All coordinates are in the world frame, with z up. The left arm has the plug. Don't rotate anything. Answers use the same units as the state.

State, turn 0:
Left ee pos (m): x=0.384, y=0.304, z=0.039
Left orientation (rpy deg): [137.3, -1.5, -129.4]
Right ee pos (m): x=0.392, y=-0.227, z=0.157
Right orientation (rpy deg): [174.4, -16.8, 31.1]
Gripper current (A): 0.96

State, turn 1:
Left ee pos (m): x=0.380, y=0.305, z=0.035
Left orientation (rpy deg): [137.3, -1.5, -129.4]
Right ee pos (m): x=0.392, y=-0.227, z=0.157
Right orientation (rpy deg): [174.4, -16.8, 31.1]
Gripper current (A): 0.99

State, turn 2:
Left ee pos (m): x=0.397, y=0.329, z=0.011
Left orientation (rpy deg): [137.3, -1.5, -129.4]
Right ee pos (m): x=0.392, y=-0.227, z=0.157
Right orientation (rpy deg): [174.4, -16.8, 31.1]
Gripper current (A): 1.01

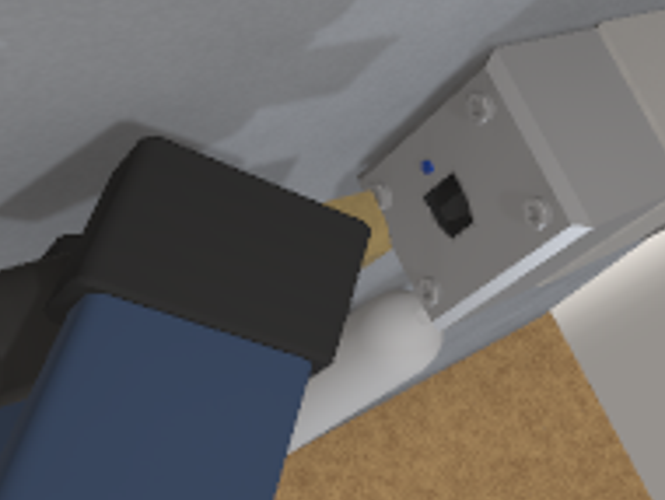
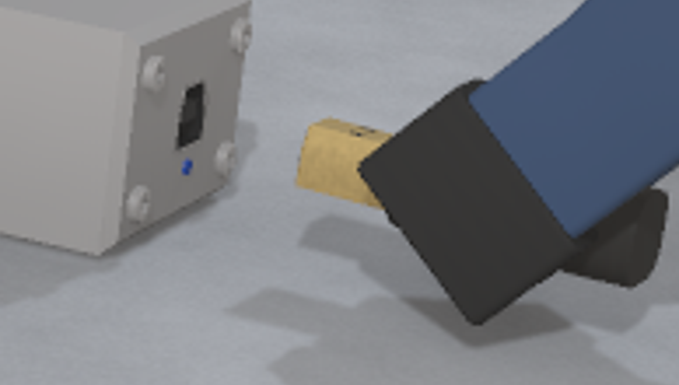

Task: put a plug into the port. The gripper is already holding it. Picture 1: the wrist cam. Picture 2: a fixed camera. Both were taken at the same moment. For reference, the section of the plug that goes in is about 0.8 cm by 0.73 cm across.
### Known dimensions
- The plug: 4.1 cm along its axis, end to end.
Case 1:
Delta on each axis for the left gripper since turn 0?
x=0.013, y=0.025, z=-0.028

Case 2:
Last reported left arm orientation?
[137.3, -1.5, -129.4]

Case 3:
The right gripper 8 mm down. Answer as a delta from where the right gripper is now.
x=0.000, y=0.000, z=-0.008
